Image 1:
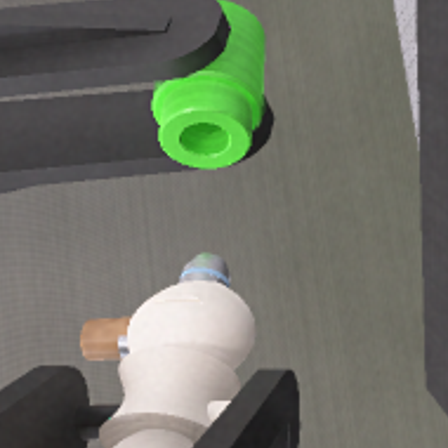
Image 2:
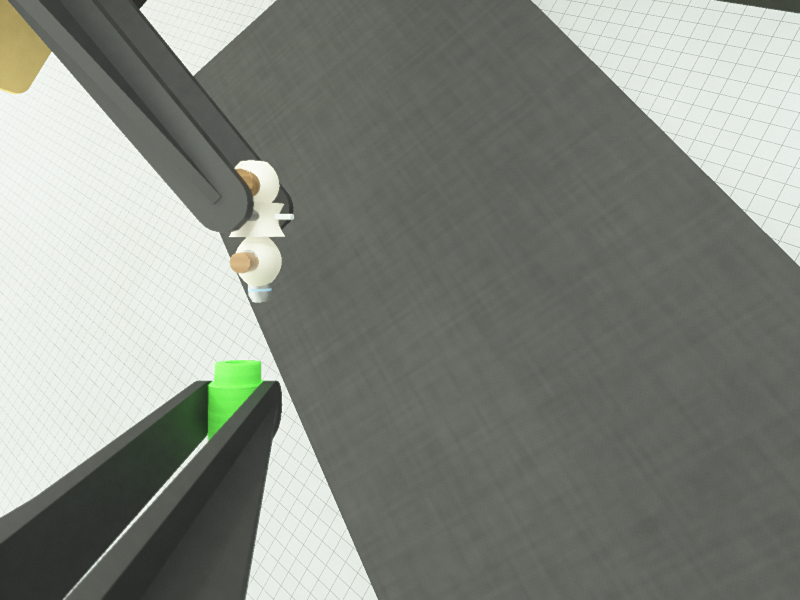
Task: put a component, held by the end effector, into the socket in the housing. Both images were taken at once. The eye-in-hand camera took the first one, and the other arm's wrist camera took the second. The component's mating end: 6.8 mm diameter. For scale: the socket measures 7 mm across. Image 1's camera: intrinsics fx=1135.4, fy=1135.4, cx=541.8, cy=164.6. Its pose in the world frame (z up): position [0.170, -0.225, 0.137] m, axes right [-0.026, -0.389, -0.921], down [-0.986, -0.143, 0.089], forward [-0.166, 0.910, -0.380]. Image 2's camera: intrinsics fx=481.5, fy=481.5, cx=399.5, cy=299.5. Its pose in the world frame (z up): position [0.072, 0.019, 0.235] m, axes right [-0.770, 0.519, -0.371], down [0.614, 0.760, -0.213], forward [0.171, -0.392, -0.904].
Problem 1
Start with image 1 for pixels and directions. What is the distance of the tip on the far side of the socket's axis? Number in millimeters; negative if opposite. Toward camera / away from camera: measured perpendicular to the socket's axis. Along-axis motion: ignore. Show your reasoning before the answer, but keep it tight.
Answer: Image 1: tip at (210, 263), socket at (205, 140)
Image 2: tip at (260, 301), socket at (238, 362)
Let g be the gap along the axis, d the offset away from image 1's camera, and s the offset to the right in image 1
s ≈ 2.0 mm
In image 1 it looks 17.7 mm out along the axis: 0.72 g + 0.69 d - 0.01 s = 17.7
In image 2 it looks 18.0 mm out along the axis: 0.99 g - 0.07 d + 0.08 s = 18.0
Solving: g = 18.5 mm, d = 6.4 mm
Answer: 6.4

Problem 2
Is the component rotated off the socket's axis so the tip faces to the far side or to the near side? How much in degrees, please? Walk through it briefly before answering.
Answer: If it were straight, the component would be seen about 52° from end-on
It's seen about 55° from end-on
Its back end leans 55 - 52 = 3° to the far side, so its tip points to the near side
Answer: 3° to the near side

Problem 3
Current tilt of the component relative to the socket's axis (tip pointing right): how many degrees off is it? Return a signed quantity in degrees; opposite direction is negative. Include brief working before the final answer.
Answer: Tip at (210, 263)
20 mm back along its center line: (178, 384)
If it were straight, that would be at (201, 382)
The difference has a component of 22.6 px left
At about 7.84 px/mm, that's 22.6 / 7.84 = 2.9 mm
Its back end leans asin(2.9 / 20) = 8° that way, so its tip points right
Answer: 8

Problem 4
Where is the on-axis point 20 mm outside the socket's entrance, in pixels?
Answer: (196, 243)

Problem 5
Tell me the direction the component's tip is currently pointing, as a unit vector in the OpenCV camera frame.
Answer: [0.01, -0.75, 0.67]

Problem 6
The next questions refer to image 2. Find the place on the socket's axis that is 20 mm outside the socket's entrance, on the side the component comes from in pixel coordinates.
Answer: (239, 295)

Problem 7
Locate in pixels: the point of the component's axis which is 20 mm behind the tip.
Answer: (257, 234)

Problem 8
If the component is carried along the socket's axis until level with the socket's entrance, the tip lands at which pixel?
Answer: (259, 362)

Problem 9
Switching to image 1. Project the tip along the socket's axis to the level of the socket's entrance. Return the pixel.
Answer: (216, 169)
